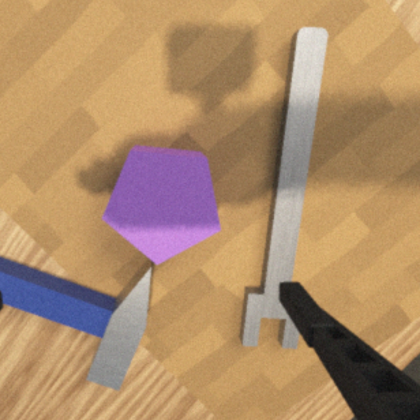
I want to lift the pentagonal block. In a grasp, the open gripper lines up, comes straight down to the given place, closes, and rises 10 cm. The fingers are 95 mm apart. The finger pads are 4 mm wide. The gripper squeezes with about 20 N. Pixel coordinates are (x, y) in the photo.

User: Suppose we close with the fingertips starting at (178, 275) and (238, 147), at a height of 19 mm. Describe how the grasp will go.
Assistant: It slips out as the fingers close.
